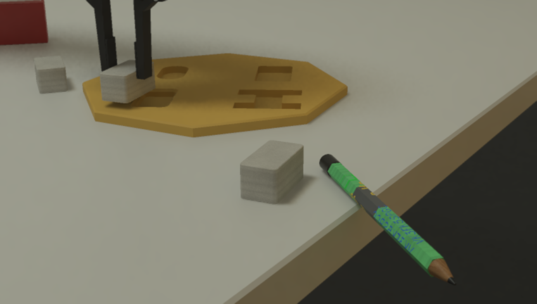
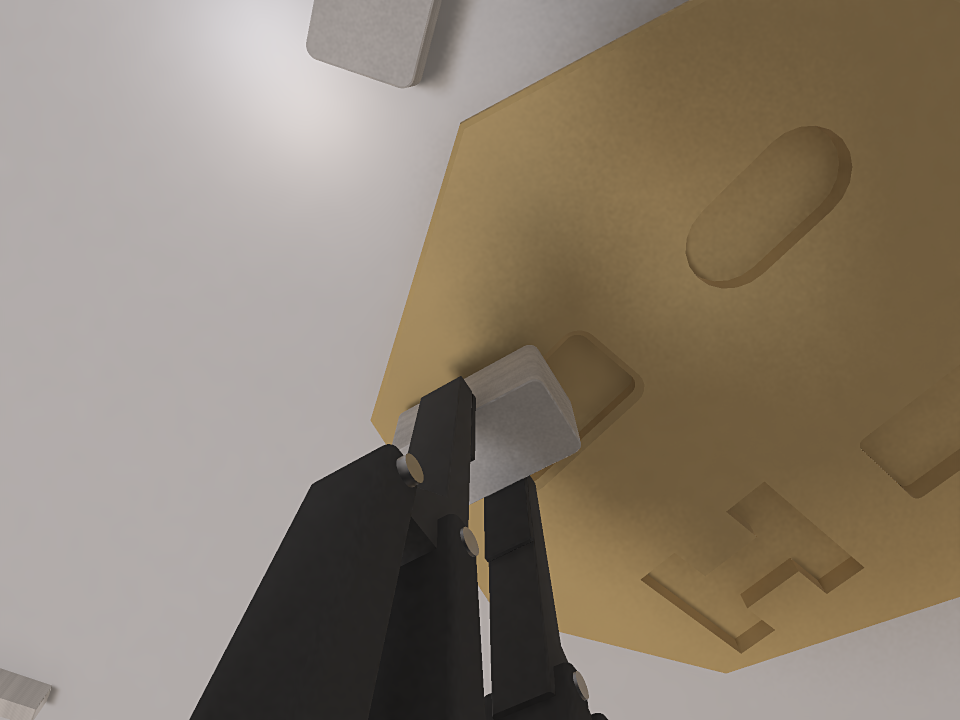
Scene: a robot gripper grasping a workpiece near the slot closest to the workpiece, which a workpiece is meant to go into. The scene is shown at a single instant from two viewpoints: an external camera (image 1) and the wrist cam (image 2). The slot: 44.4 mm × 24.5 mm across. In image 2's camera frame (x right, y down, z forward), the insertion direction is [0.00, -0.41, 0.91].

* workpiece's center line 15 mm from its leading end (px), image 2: (484, 441)
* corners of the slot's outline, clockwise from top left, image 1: (145, 89), (176, 89), (165, 106), (132, 106)
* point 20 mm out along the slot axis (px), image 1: (153, 71)
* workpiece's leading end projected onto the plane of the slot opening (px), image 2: (484, 402)
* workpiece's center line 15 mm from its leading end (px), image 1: (127, 74)
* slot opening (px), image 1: (155, 97)
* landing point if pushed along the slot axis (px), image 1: (130, 100)
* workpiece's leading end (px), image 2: (484, 411)
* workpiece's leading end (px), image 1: (129, 94)
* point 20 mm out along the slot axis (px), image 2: (561, 455)
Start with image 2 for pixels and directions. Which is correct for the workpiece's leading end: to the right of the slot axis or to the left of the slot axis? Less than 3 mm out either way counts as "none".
left
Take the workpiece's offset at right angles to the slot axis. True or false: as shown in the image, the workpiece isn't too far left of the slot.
False
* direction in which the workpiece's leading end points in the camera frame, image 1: [0.01, 0.93, 0.36]
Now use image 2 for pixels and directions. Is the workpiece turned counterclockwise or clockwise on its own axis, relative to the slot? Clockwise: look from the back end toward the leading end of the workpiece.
clockwise
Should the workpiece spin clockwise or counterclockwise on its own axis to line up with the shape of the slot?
counterclockwise
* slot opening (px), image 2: (552, 416)
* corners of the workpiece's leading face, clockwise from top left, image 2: (394, 416), (533, 340), (574, 407), (440, 475)
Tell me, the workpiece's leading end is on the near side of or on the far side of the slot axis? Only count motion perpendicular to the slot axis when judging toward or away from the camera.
near side
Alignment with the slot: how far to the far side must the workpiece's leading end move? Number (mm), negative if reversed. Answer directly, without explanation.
6.5
